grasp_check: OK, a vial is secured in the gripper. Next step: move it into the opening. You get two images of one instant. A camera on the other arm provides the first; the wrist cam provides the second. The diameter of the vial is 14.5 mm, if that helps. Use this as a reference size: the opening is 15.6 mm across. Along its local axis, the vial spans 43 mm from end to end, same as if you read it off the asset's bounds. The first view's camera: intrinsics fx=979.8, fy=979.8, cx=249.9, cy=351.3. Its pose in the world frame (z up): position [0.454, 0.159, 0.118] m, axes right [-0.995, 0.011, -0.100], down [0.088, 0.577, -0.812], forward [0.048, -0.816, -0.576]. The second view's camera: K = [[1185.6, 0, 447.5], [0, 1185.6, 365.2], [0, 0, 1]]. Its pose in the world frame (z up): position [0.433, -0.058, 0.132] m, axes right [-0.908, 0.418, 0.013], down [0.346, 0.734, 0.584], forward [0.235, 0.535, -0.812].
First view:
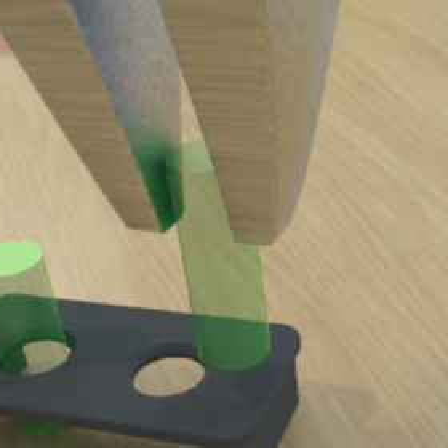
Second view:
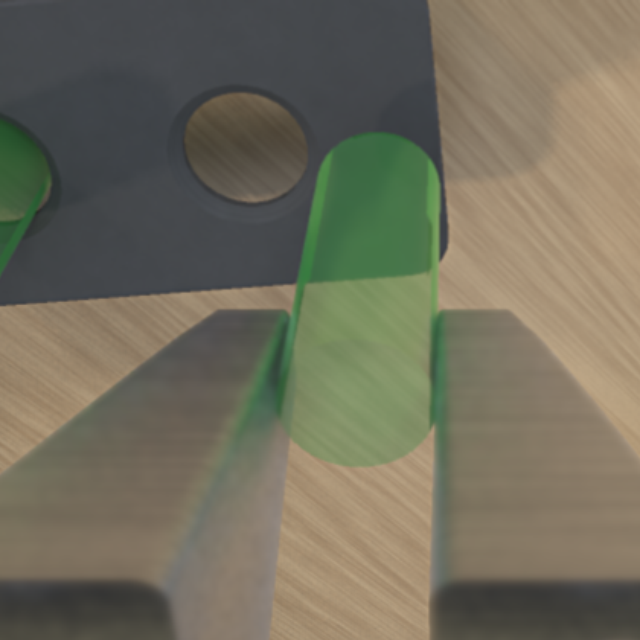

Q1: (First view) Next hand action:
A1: Move the vial 14 mm left and 9 mm away from the camera. Then push it straight in.
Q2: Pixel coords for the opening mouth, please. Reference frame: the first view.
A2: (167, 368)
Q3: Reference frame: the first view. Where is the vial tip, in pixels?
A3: (235, 353)
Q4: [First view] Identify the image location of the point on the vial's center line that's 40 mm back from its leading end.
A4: (208, 169)
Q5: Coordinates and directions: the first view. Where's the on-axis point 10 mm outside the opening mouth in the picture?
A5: (160, 329)
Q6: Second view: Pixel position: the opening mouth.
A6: (244, 157)
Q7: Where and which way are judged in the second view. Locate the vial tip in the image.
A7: (378, 184)
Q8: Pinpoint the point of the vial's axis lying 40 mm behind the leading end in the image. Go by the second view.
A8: (358, 386)
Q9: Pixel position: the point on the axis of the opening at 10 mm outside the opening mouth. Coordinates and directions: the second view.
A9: (233, 194)
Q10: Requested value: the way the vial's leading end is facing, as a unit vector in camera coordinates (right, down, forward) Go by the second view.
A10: [0.00, -0.58, 0.81]
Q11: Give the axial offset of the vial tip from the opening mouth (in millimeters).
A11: 7 mm
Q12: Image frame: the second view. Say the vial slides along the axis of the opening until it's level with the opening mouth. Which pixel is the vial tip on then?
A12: (380, 157)
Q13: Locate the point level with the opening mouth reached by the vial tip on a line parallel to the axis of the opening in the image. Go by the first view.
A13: (239, 382)
